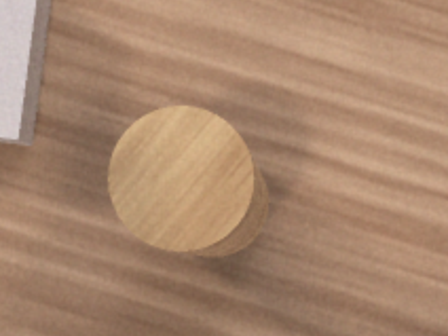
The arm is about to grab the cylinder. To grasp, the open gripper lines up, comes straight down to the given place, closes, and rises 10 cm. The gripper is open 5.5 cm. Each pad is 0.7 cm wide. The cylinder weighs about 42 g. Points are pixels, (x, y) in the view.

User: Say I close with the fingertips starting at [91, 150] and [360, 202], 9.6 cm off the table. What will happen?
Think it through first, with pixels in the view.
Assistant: Way in: clear.
The fingers overlap it by 2.0 cm from their tips.
Width at the pads: 2.8 cm
Once gripped, the pads press on it head-on.
Weight: about 42 g
Center of mass: [199, 191], 0.3 cm horizontally from the middle of where it's gripped
The pads can hold that.
Answer: It's held firmly, and lifts cleanly.
